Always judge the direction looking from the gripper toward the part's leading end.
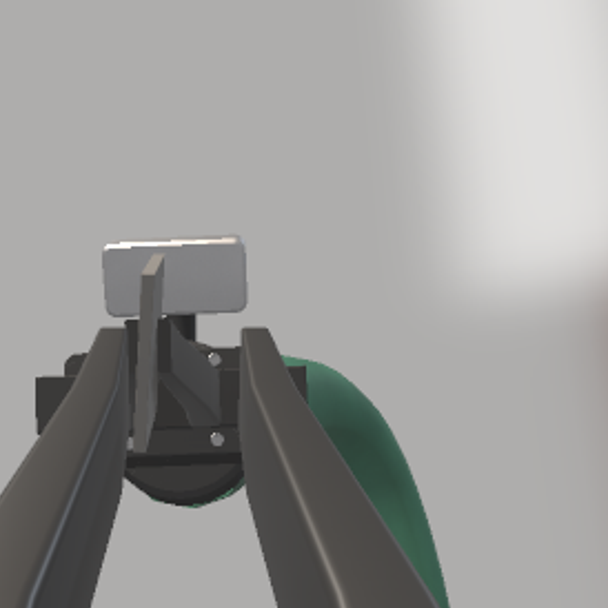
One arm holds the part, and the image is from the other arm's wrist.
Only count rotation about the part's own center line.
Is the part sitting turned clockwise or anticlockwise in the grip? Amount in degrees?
Anticlockwise, 6 degrees

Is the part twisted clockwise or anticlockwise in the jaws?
Anticlockwise

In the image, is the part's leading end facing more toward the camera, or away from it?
Toward
